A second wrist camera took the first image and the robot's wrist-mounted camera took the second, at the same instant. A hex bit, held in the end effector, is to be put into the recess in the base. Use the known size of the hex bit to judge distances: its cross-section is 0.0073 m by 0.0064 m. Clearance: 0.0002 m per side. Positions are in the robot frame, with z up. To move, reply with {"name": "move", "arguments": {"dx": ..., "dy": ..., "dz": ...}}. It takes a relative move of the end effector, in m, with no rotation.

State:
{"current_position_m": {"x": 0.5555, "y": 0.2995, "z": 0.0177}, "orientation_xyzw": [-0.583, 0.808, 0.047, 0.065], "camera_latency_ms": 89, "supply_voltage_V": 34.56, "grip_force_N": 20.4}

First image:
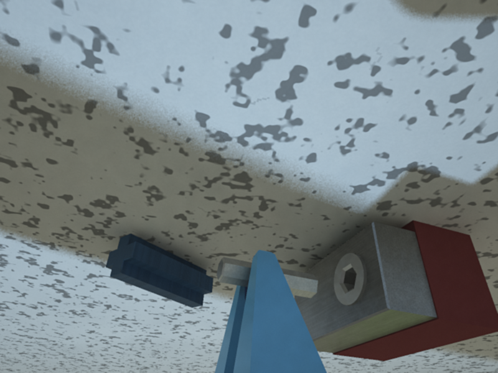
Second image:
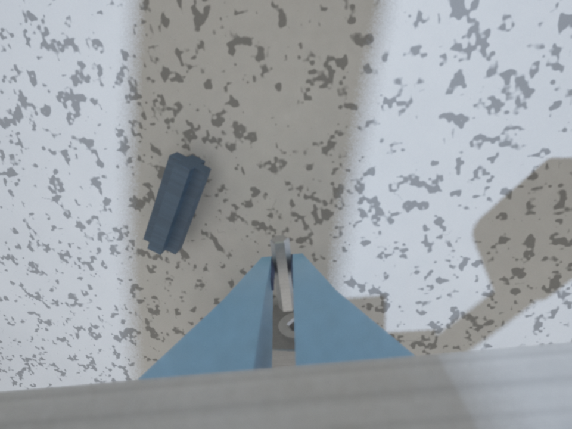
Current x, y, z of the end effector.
{"x": 0.5555, "y": 0.2995, "z": 0.0177}

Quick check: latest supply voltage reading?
34.56 V

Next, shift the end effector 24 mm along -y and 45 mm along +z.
{"name": "move", "arguments": {"dx": 0.0000, "dy": -0.0240, "dz": 0.0450}}
